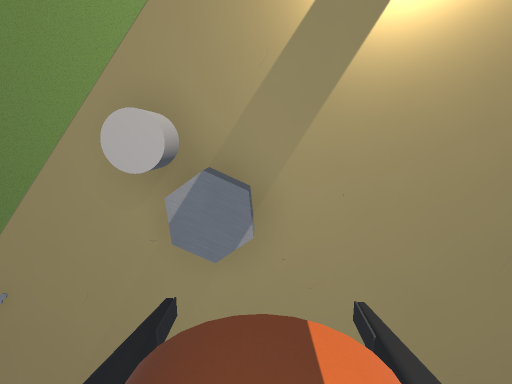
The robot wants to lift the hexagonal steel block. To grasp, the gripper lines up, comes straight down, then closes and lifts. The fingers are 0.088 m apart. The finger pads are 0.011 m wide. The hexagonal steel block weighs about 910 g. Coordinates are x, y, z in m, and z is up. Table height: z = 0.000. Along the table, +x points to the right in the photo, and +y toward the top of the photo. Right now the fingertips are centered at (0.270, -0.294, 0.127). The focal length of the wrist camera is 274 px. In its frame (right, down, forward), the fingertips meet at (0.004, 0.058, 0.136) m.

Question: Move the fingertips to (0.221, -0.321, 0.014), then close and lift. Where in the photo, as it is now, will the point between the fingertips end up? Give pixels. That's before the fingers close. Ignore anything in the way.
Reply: (212, 260)

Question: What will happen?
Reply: It slips out as the fingers close.
